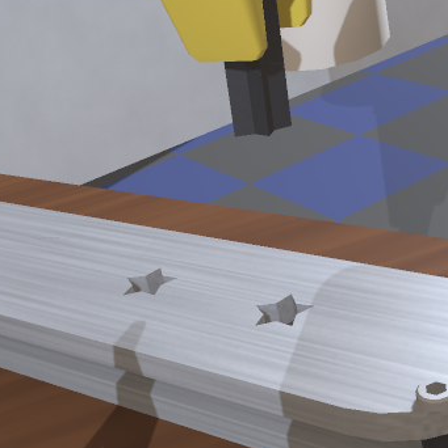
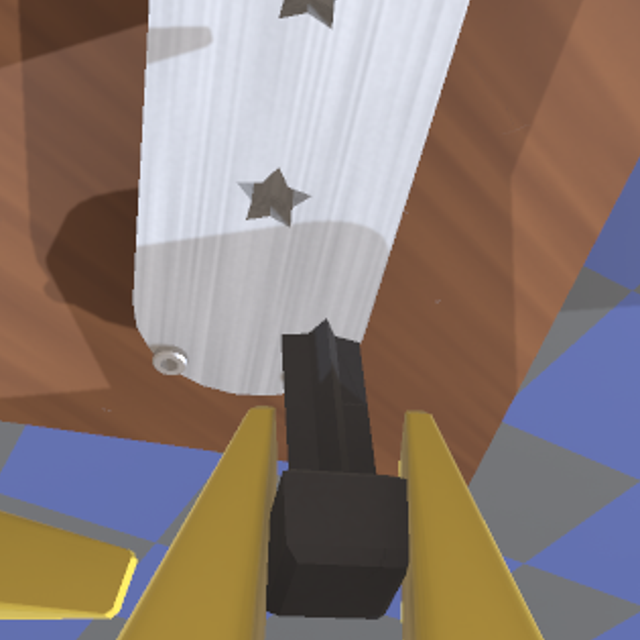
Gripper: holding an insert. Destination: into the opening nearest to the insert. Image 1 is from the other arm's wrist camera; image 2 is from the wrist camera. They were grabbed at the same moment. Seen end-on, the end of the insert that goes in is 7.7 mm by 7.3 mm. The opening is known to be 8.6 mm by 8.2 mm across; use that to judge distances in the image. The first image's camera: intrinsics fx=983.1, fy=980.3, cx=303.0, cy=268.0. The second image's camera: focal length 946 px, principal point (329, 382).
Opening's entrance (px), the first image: (281, 311)
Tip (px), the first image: (260, 129)
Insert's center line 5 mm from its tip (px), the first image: (255, 91)
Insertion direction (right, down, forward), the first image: [0.17, 0.86, 0.47]
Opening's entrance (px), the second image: (272, 199)
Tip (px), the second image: (317, 347)
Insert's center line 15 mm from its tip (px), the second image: (329, 474)
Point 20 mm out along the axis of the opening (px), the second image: (259, 321)
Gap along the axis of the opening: 24.3 mm
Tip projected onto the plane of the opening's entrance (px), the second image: (325, 194)
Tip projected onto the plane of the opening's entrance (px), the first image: (293, 288)

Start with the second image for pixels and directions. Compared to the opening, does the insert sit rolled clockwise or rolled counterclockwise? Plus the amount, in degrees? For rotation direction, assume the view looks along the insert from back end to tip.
1° clockwise

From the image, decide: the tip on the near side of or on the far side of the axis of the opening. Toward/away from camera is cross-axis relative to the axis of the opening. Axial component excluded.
Near side

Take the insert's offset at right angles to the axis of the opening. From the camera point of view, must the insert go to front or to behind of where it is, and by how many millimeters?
To behind, 1.4 mm

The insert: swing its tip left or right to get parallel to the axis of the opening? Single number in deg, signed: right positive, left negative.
6

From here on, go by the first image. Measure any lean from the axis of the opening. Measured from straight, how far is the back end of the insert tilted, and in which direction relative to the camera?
5°, away from the camera

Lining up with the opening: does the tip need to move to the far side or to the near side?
Near side

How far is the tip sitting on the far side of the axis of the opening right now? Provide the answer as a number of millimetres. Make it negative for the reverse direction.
5.7
